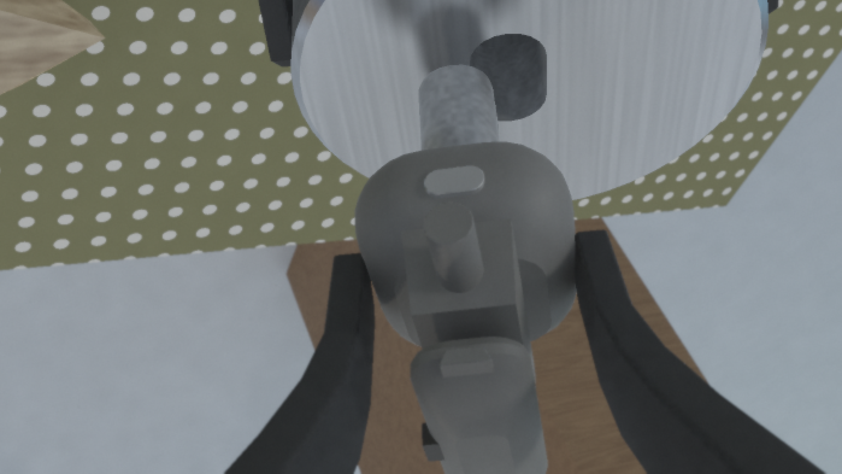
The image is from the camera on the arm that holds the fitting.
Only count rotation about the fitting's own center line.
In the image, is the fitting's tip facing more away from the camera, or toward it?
away
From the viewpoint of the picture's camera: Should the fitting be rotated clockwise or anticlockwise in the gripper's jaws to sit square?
clockwise
